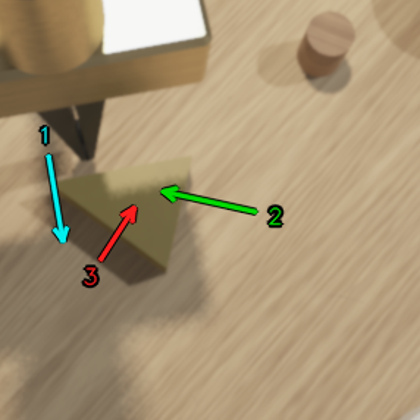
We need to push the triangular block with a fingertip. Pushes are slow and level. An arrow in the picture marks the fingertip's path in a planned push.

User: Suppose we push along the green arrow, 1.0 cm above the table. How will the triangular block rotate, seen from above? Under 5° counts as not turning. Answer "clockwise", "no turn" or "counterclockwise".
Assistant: counterclockwise

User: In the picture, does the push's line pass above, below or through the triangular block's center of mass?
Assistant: Above it

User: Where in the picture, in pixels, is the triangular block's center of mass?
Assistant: [136, 206]

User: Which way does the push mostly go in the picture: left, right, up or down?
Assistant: left
